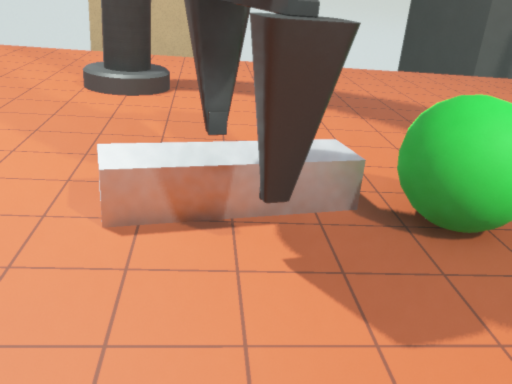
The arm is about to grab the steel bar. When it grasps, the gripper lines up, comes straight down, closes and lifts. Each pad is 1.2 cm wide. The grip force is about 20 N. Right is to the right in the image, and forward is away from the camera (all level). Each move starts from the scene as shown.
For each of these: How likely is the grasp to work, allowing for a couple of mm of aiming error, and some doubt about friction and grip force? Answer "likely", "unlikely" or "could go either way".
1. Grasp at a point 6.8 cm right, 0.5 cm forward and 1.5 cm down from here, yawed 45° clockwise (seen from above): unlikely
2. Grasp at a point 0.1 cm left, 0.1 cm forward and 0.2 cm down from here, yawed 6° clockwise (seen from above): could go either way
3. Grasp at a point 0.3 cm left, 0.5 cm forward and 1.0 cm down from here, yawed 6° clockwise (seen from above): likely
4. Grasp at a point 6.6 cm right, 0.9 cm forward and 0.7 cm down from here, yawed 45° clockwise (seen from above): unlikely
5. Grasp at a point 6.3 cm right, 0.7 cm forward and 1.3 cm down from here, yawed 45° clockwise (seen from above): unlikely
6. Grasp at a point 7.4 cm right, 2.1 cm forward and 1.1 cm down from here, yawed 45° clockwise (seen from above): unlikely
